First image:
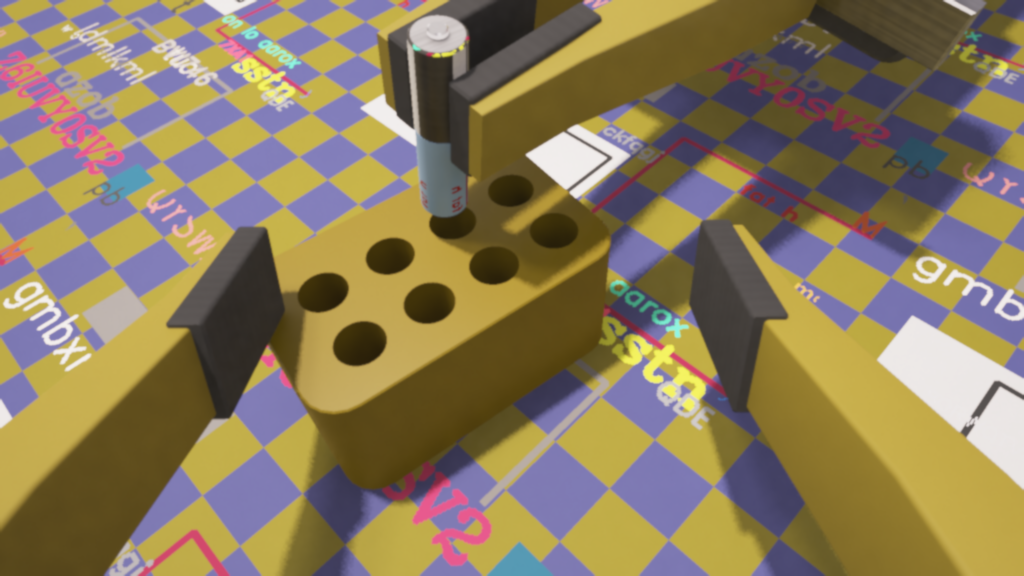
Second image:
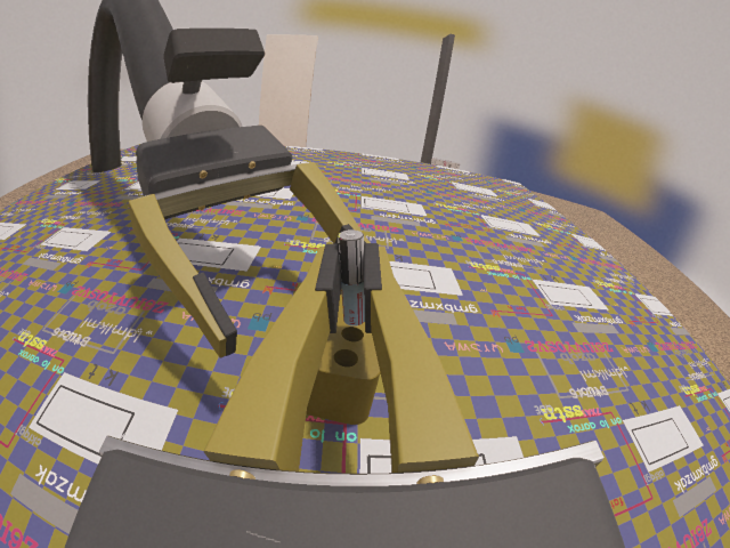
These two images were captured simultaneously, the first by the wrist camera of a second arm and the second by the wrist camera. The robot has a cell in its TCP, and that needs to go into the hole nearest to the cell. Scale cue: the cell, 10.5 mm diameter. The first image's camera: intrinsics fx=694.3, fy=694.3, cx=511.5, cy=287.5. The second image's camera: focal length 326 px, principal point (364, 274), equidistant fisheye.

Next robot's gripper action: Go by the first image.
Tilt the cell's upper end 5 degrees left and 7 degrees farther from the camera, pivoting on its bottom. Shift the cell 1.0 mm right and 0.7 mm farther from the camera. Then push it straight in.

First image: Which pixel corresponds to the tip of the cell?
(444, 199)

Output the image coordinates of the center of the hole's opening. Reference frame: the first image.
(452, 221)

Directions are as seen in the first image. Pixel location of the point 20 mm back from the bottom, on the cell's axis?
(442, 135)

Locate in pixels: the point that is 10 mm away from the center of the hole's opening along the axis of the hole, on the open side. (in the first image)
(447, 190)

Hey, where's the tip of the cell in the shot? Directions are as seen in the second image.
(354, 319)

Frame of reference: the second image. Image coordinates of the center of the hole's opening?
(352, 334)

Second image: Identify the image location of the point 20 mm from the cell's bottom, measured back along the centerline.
(352, 284)

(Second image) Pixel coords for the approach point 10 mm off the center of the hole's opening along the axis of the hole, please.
(354, 318)

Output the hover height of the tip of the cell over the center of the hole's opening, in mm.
8.2

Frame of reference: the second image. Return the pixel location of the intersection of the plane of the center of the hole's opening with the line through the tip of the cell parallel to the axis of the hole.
(352, 332)

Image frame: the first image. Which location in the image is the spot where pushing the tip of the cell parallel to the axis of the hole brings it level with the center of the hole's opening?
(448, 224)
